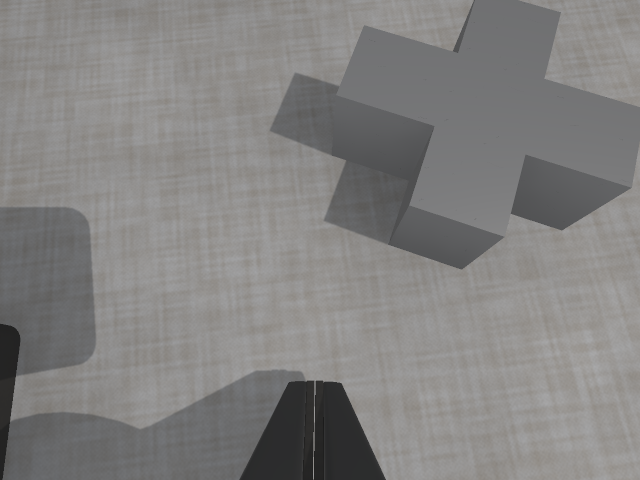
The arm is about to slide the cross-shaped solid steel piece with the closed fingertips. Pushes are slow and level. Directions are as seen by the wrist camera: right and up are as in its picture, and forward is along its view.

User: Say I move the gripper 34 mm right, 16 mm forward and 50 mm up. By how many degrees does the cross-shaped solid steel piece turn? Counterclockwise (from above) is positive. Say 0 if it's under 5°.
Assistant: 0

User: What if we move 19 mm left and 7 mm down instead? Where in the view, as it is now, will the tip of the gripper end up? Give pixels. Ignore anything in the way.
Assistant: (242, 418)

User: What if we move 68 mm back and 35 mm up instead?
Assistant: (308, 273)

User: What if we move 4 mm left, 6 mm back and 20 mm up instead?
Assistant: (298, 317)

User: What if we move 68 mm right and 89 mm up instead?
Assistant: (580, 43)

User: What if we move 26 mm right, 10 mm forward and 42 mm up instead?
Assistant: (409, 227)
